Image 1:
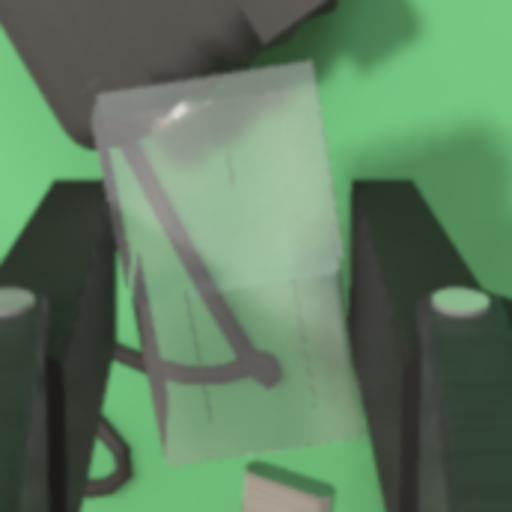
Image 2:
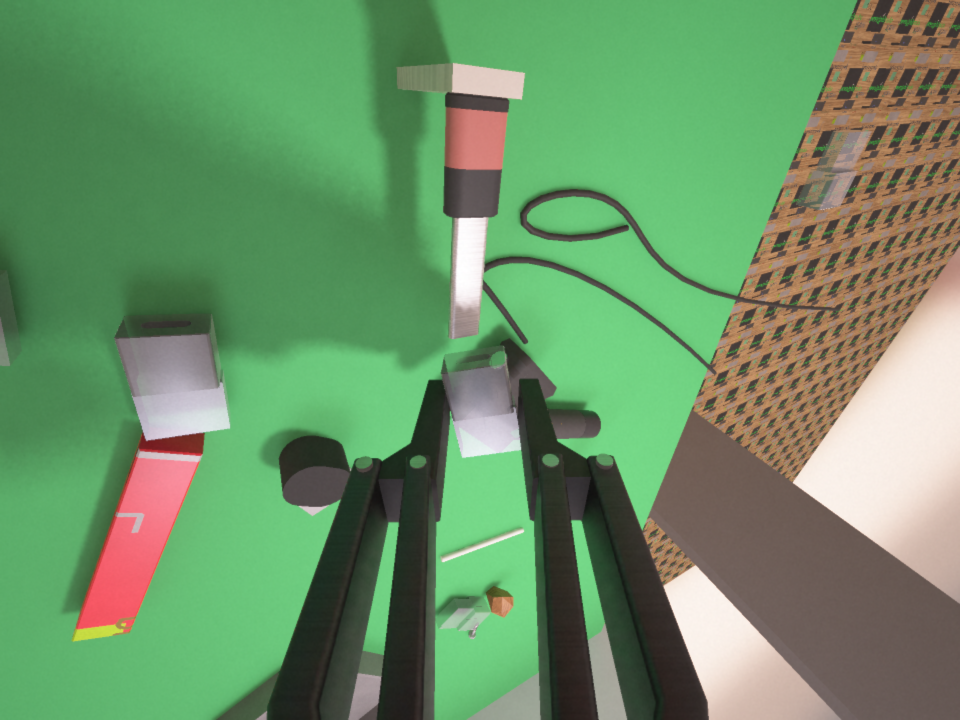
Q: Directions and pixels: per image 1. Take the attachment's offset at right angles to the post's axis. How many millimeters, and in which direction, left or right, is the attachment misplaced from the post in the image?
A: 3.9 mm, left

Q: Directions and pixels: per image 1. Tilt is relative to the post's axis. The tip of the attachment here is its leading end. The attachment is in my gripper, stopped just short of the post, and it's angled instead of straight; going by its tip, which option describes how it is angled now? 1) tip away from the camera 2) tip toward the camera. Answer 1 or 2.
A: 1

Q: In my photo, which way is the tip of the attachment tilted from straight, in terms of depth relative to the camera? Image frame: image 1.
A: Away from the camera

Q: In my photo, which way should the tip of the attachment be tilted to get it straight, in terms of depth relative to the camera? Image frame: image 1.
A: Toward the camera

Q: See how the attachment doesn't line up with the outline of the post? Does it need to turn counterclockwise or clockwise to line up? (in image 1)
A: clockwise

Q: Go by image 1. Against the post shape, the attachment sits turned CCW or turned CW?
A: CCW

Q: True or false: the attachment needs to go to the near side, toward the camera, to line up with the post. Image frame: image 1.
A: False

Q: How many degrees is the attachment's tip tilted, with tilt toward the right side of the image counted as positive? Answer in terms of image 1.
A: 14°

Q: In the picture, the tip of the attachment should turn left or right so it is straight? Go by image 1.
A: left
